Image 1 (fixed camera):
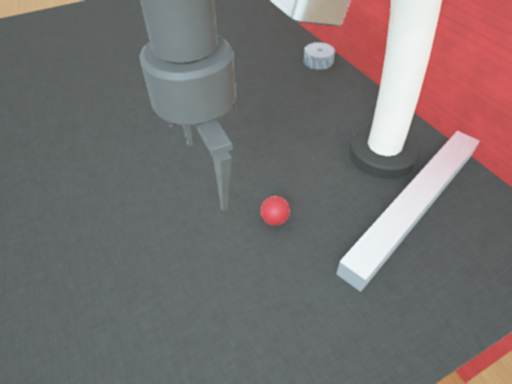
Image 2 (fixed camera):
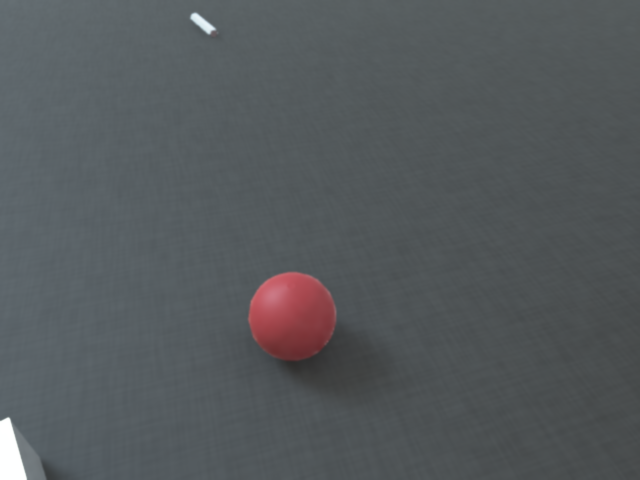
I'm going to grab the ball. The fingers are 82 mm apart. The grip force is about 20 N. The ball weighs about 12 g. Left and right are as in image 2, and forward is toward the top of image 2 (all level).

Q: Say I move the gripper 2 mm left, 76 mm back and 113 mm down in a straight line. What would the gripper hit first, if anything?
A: The ball
